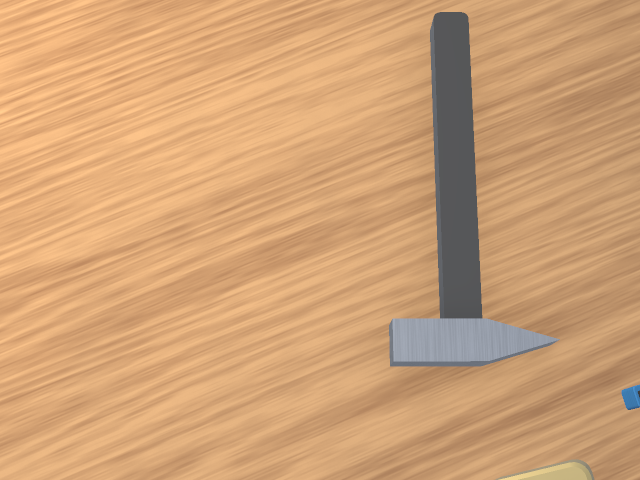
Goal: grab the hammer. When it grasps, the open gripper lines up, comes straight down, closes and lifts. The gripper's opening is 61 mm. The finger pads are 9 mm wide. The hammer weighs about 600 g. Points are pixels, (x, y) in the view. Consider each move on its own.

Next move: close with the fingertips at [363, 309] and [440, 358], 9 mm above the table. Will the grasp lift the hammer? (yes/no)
no

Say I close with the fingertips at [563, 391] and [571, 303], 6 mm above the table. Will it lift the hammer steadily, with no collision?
No
